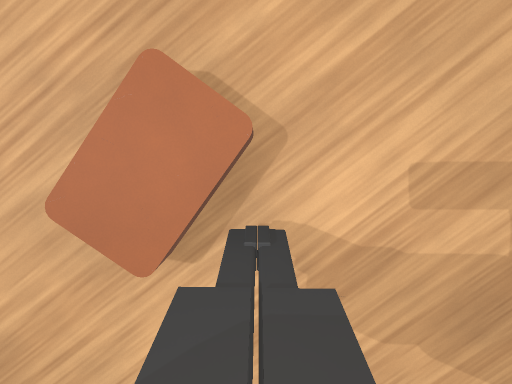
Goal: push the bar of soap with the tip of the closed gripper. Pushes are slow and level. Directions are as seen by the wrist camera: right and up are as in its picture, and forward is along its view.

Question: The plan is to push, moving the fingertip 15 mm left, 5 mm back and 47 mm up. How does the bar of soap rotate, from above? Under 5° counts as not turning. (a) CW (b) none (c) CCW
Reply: c

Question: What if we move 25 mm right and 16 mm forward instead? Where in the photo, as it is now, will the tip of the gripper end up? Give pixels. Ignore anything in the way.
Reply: (303, 233)

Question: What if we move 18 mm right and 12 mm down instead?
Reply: (294, 261)

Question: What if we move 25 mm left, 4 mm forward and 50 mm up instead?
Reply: (208, 137)
